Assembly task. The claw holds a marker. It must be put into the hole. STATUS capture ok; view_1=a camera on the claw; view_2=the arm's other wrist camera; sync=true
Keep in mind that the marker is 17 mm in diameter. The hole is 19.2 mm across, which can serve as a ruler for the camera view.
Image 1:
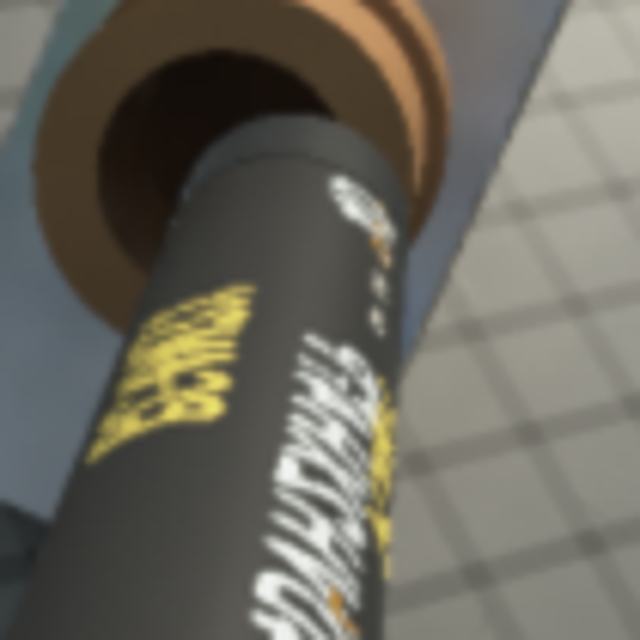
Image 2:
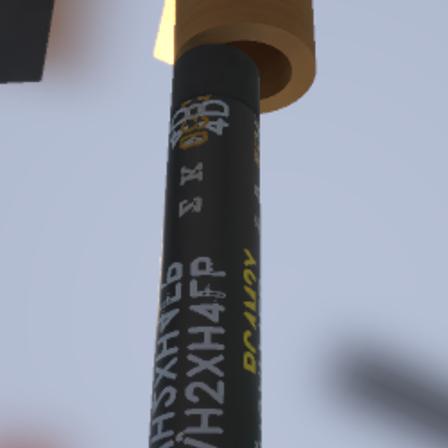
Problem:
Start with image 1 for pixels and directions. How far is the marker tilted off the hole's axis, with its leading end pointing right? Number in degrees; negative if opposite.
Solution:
-0.7
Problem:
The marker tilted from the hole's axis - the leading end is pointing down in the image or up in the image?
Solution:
Up
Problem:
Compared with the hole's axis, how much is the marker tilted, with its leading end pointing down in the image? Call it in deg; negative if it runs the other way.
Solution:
-7.2
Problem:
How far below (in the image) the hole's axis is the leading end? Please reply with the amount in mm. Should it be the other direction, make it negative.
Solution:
3.1
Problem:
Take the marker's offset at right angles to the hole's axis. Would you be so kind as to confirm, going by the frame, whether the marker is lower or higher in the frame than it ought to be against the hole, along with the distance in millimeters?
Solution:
Lower, 3.1 mm
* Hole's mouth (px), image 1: [223, 176]
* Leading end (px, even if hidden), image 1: [295, 223]
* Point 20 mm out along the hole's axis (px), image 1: [193, 213]
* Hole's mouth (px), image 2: [245, 72]
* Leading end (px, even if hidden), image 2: [216, 73]
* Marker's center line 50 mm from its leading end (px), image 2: [209, 293]
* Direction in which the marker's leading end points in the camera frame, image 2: [-0.01, -0.89, 0.46]
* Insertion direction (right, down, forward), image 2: [-0.03, -0.94, 0.35]
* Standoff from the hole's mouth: 2.5 mm
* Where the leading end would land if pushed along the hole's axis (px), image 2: [216, 63]
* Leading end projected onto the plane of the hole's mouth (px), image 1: [297, 218]
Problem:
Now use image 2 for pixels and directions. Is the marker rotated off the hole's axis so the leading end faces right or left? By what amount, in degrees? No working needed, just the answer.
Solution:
Right, 1.0 degrees
